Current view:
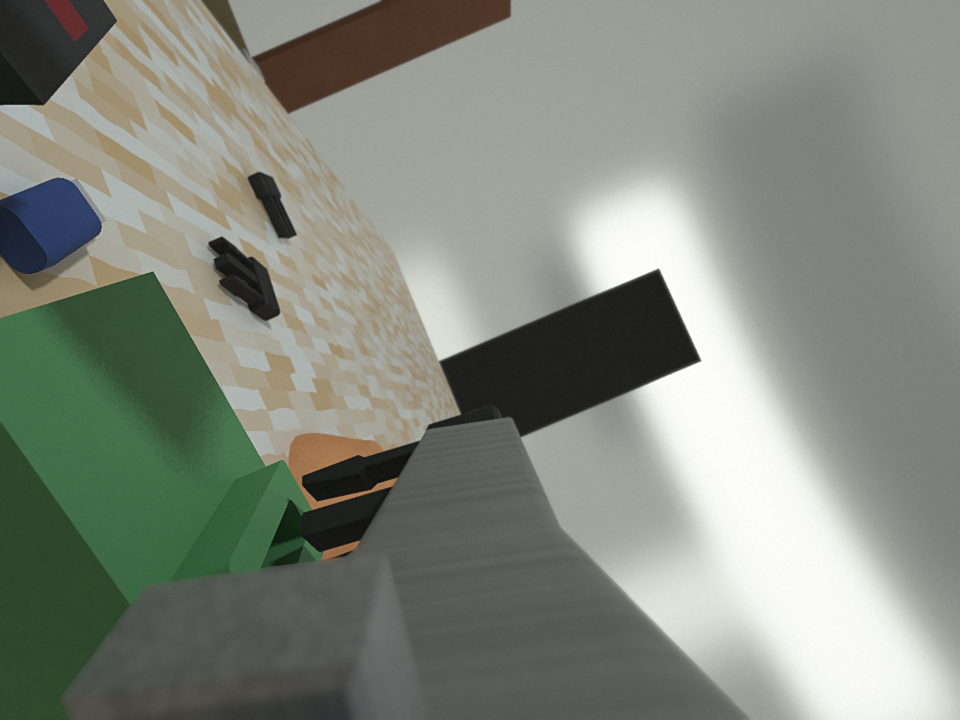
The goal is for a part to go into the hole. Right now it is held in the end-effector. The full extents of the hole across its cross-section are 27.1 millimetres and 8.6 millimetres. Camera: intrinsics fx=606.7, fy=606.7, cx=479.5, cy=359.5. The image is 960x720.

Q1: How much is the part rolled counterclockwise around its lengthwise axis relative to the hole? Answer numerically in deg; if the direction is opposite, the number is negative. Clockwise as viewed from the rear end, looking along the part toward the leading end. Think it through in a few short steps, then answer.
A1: Across its leading end, its midline runs from [307, 590] to [310, 483]
Matched to the hole, that would run from [292, 570] to [322, 502]
So it's rolled about 30° counterclockwise
Answer: 30
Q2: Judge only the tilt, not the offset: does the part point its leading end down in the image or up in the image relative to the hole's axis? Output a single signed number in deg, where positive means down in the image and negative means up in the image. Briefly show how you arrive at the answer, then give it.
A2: Leading end at [308, 533]
10 mm back along its center line: [355, 519]
If it were straight, that would be at [354, 514]
The difference has a component of 5.4 px down in the image
At about 5.09 px/mm, that's 5.4 / 5.09 = 1.1 mm
Its rear end leans asin(1.1 / 10) = 6° that way, so its leading end points up in the image
Answer: -6
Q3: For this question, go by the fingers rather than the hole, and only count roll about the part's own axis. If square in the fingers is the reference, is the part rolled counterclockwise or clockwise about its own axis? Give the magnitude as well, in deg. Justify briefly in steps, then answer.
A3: Across its leading end, its midline runs from [307, 590] to [310, 483]
Square in the fingers, that would run from [293, 572] to [321, 501]
So it's rolled about 28° counterclockwise
Answer: counterclockwise, 28 degrees
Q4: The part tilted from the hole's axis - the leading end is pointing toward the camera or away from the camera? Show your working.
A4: If it were straight, the part would be seen about 69° from end-on
It's seen about 67° from end-on
Its rear end leans 69 - 67 = 2° toward the camera, so its leading end points away from the camera
Answer: away
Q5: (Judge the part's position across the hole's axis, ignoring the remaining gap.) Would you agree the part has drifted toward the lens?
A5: No
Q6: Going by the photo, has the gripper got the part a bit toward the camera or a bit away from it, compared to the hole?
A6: A bit away from the camera, 2.4 mm.
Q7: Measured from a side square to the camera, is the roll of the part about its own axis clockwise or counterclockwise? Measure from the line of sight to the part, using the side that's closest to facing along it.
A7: clockwise
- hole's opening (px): [286, 548]
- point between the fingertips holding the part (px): [480, 481]
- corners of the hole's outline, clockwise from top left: [290, 497], [309, 529], [281, 611], [258, 573]
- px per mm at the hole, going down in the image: 5.2
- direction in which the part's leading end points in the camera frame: [-0.95, 0.29, 0.07]
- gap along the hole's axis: 4.2 mm
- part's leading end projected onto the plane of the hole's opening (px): [289, 541]
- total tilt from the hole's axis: 6 degrees
